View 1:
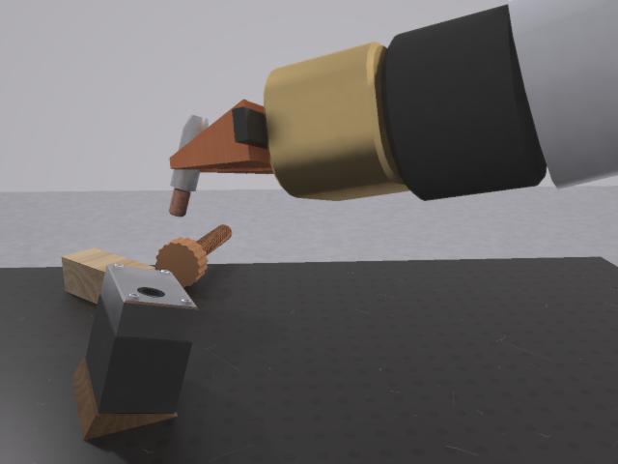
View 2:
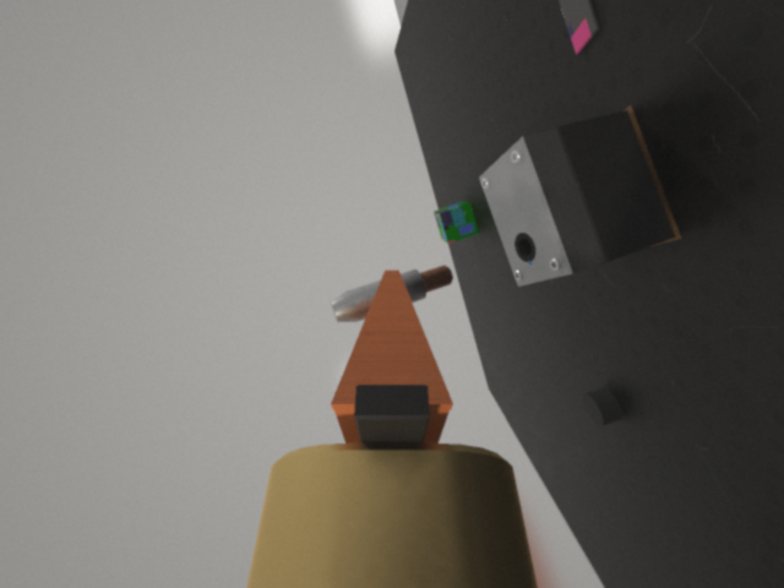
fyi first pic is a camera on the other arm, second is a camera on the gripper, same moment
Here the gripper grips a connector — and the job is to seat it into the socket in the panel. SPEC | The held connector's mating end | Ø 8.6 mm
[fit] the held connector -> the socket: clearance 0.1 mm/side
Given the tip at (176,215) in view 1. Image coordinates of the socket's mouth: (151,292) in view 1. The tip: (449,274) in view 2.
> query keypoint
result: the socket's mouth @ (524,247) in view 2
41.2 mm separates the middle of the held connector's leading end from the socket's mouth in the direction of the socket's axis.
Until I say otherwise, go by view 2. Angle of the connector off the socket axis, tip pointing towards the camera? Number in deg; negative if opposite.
0
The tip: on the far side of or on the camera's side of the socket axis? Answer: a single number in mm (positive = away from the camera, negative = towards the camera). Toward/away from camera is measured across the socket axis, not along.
-3.6
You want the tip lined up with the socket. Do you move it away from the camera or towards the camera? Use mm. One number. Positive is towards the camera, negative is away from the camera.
-3.6
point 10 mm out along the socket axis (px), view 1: (155,273)
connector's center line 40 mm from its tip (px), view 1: (194,136)
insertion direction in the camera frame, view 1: [-0.26, 0.96, 0.14]
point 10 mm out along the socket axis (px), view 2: (506,253)
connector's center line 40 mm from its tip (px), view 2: (358,304)
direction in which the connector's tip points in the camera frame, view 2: [0.92, -0.31, 0.25]
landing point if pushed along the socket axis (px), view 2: (530,247)
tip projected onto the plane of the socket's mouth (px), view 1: (158,293)
